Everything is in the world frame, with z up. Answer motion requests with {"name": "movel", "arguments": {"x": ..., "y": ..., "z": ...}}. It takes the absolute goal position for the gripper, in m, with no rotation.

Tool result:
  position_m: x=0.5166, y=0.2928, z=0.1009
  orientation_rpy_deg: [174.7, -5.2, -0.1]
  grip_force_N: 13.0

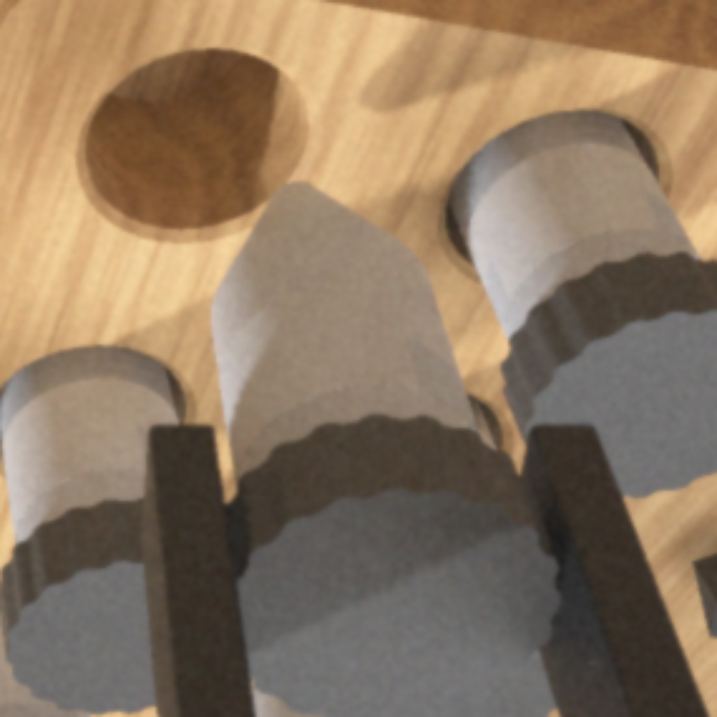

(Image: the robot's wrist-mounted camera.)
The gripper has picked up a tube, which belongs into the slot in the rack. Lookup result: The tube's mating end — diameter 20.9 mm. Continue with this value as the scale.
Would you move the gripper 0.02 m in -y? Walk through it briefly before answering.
Now at x=0.5166, y=0.2928, z=0.1009
Move by x=0.0000, y=-0.0200, z=0.0000
x: 0.5166 + 0.0000 = 0.5166
y: 0.2928 - 0.0200 = 0.2728
z: 0.1009 + 0.0000 = 0.1009
Answer: {"name": "movel", "arguments": {"x": 0.5166, "y": 0.2728, "z": 0.1009}}
